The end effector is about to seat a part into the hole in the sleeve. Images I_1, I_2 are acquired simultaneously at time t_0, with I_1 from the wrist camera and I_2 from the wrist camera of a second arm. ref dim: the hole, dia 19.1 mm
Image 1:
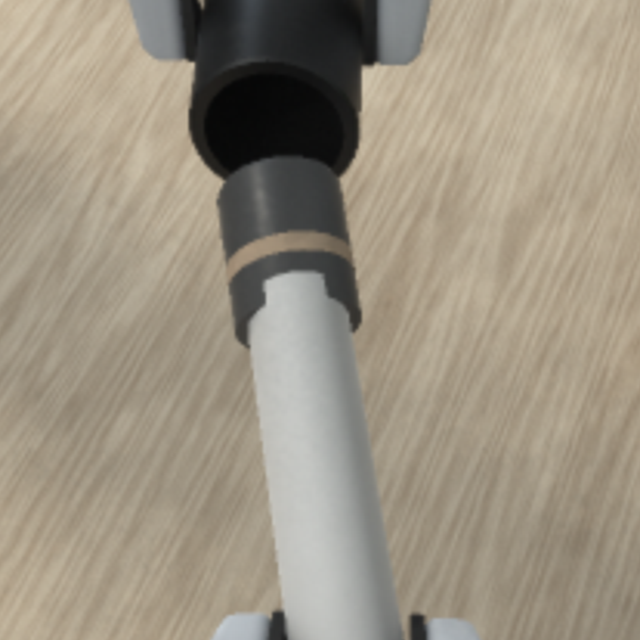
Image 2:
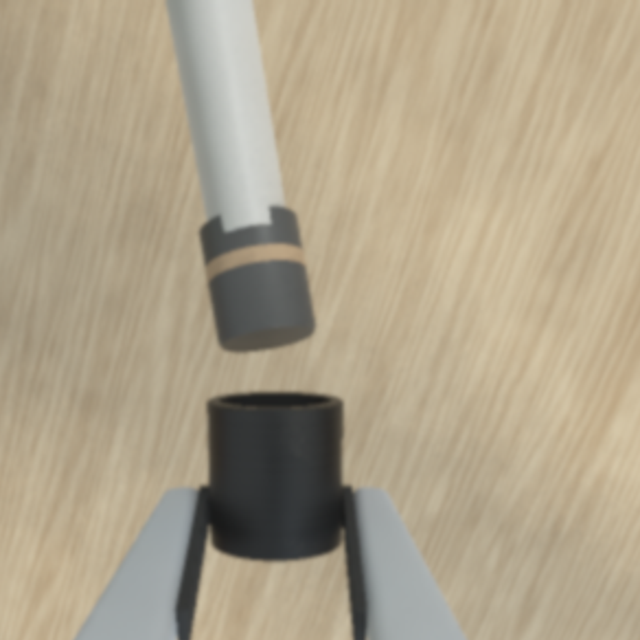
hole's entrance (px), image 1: [274, 134]
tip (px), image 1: [278, 191]
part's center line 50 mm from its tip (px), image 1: [332, 554]
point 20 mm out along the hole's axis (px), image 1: [265, 245]
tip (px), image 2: [268, 339]
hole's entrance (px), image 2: [275, 399]
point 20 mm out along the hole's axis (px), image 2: [274, 276]
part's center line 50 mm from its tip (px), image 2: [216, 43]
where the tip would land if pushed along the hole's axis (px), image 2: [268, 399]
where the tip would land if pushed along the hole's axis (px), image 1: [282, 138]
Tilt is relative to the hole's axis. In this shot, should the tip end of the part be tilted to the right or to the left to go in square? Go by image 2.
It should be tilted to the left.
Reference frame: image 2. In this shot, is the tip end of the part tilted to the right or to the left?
It's tilted to the right.
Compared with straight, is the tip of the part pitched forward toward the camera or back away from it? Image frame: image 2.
The tip is pitched forward toward the camera.
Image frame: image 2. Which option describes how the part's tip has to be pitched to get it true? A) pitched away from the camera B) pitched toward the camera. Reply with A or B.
A
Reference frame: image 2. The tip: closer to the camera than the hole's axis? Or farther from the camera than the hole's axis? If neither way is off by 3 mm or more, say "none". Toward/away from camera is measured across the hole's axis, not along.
none
